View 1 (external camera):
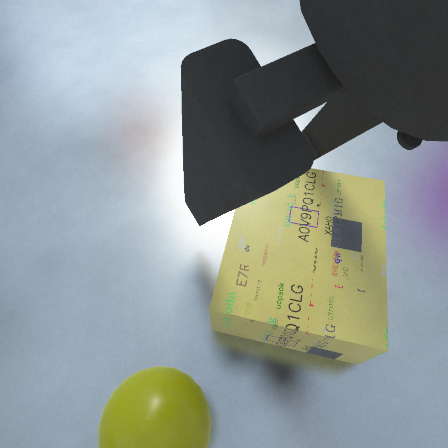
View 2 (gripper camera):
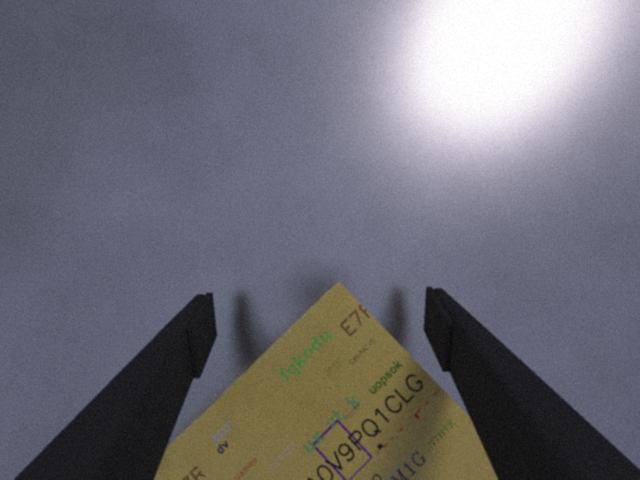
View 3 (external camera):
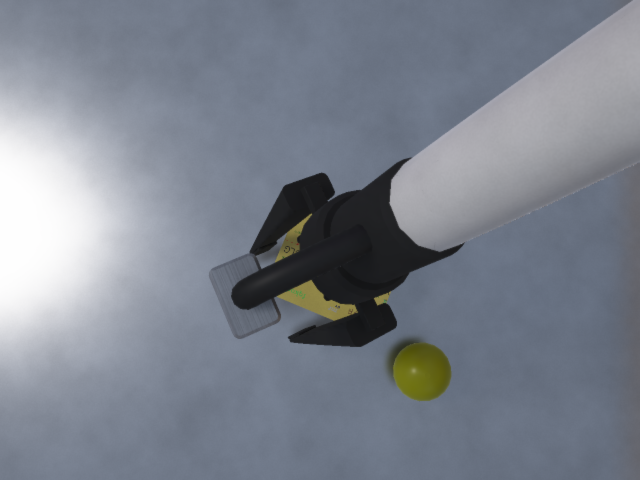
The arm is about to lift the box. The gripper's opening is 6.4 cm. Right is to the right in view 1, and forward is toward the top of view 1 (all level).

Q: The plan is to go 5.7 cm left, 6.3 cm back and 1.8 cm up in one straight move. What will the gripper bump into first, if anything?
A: The box
